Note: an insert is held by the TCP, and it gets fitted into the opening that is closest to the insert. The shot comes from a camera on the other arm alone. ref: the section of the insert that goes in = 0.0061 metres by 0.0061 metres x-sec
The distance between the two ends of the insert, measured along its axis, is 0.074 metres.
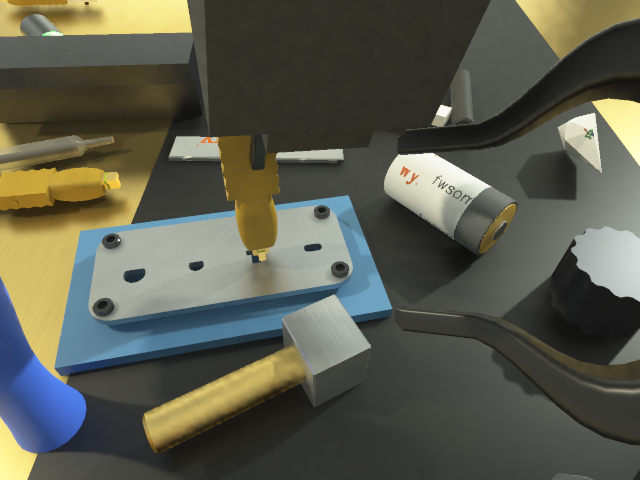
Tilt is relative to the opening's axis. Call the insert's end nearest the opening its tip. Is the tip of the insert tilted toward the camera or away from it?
toward
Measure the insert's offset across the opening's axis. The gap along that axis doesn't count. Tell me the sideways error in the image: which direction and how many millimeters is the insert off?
Right, 2.2 mm
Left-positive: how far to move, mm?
2.2 mm
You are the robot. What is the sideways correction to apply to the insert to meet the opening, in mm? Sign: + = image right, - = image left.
-2.2 mm
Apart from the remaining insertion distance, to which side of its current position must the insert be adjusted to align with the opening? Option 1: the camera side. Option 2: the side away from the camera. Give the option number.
2
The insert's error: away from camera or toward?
Toward the camera.
